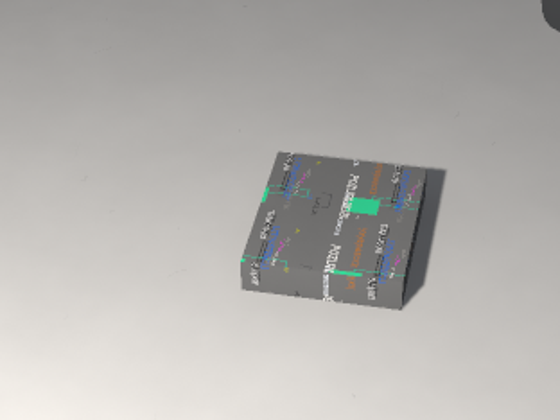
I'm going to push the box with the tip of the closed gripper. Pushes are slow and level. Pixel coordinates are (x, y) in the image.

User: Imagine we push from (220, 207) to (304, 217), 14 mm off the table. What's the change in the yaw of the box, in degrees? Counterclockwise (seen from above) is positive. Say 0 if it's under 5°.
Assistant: 0
